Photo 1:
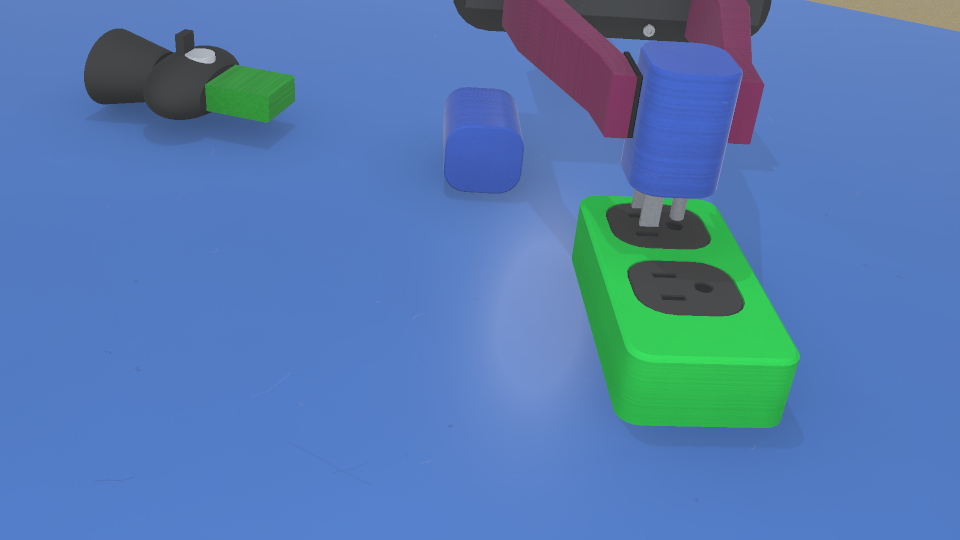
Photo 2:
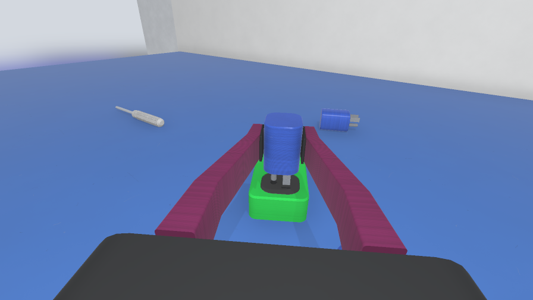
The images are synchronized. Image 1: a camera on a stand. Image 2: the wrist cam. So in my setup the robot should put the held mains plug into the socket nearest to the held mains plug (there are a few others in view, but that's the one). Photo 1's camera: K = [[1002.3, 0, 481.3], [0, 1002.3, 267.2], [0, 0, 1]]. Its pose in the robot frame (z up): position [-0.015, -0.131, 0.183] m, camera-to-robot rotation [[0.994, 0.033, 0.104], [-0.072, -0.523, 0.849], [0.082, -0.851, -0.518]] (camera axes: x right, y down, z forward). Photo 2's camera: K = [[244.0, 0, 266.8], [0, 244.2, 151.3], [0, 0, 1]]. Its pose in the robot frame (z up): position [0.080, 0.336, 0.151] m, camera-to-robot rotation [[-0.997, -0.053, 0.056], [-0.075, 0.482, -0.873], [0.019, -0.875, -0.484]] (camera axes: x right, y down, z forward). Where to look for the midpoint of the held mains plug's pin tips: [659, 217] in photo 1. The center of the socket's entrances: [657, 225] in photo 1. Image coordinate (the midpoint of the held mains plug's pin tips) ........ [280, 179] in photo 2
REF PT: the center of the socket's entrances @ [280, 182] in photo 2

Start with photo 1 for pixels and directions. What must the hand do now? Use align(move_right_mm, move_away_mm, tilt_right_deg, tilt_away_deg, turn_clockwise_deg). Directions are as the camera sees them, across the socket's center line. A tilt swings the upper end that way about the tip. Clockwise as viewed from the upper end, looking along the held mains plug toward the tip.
align(0.0, 0.0, 0, 0, 0)
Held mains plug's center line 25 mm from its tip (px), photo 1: [672, 150]
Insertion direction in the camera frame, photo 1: [-0.08, 0.85, 0.52]
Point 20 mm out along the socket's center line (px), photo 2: [281, 163]
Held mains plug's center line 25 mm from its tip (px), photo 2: [281, 155]
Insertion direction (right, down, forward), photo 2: [-0.02, 0.87, 0.48]
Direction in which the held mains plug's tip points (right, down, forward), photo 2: [-0.02, 0.87, 0.48]
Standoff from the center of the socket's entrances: 3 mm
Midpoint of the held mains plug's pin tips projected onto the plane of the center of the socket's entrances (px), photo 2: [280, 182]
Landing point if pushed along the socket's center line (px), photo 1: [657, 225]
